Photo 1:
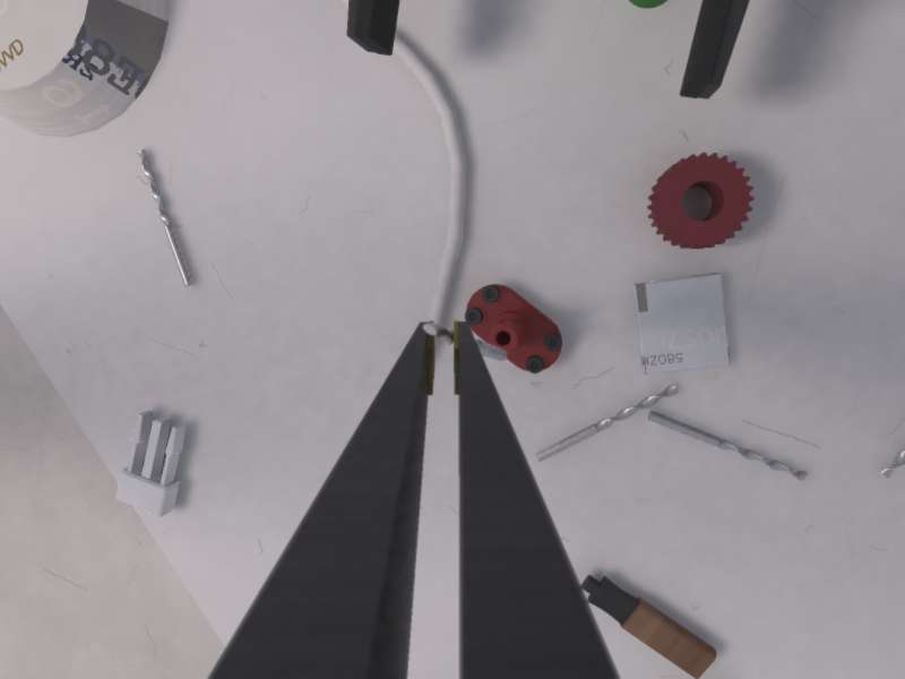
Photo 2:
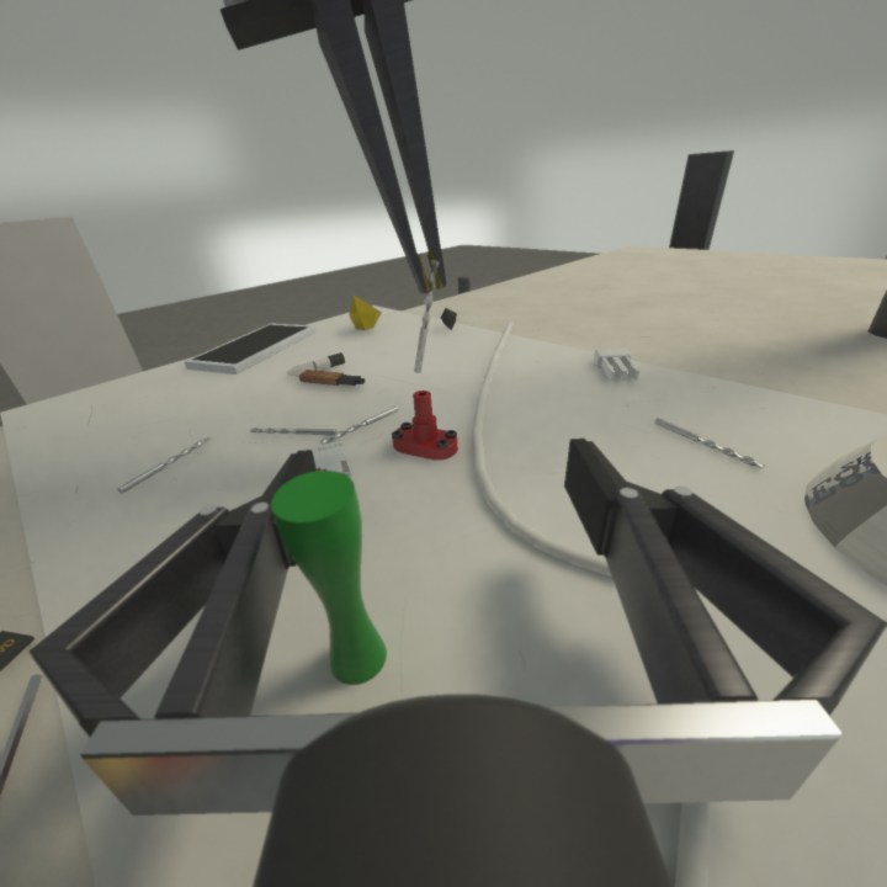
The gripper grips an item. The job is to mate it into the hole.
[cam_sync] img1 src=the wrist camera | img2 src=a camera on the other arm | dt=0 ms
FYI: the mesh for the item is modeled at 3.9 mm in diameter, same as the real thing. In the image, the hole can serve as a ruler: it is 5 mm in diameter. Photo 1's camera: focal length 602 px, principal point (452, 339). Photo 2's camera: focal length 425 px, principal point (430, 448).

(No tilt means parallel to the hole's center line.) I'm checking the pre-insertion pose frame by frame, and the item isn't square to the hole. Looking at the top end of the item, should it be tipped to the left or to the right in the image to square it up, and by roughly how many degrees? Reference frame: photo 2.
To the left, about 12°

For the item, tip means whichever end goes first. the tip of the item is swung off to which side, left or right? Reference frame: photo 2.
left

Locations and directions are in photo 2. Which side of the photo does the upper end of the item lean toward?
The right.

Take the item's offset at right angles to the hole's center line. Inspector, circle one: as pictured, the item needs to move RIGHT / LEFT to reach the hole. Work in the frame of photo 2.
Right

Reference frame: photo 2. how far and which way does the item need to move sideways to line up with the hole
1.3 mm right

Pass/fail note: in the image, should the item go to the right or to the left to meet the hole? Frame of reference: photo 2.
To the right

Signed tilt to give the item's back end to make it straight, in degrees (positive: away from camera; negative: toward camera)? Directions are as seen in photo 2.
+14°

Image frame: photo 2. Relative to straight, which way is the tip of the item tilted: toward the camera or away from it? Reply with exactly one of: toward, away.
away

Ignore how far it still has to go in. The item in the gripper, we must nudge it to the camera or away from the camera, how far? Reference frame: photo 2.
To the camera, 3.6 mm.

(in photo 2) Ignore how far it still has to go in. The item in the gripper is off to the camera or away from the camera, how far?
Away from the camera, 3.6 mm.
